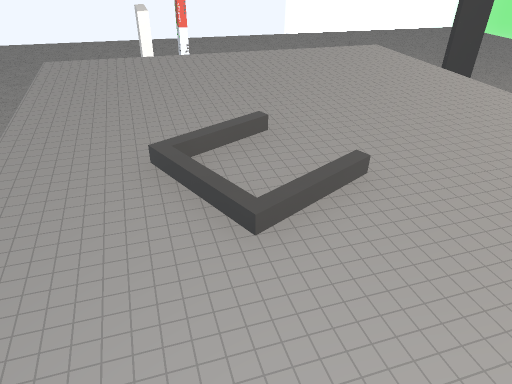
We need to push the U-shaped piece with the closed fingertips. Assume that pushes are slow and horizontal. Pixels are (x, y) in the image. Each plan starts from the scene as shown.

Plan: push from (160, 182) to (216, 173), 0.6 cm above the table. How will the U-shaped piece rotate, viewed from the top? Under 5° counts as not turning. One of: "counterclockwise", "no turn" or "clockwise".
no turn

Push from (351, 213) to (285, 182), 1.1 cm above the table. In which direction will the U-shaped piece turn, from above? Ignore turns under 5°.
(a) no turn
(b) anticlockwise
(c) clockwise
a

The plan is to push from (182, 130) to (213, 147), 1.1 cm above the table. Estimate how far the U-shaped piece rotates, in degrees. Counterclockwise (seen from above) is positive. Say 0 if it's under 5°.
0

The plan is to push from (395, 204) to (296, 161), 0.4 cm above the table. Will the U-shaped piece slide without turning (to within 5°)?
No.

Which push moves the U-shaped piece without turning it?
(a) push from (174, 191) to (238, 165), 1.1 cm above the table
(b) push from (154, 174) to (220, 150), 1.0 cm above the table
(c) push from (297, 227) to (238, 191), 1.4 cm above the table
(a)

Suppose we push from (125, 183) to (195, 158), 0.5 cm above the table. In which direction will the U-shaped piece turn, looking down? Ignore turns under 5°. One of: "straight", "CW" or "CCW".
CW

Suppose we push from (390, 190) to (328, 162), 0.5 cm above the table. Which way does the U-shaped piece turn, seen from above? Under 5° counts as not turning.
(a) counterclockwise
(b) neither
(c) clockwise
a

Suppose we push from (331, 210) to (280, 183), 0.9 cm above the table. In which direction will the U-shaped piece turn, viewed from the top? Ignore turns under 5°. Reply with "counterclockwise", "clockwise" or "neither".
neither
